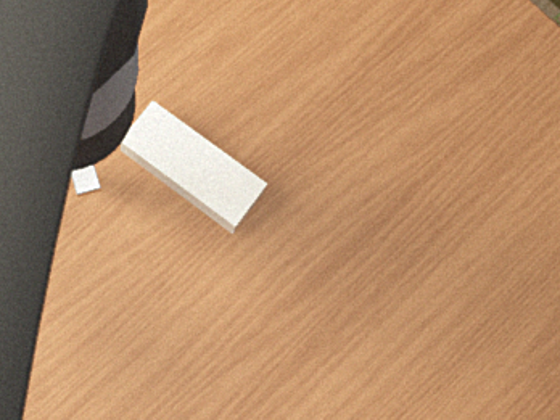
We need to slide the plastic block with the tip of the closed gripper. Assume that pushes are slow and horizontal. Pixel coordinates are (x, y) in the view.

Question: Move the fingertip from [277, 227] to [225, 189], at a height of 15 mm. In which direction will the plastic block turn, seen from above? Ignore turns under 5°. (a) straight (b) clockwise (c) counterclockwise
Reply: a
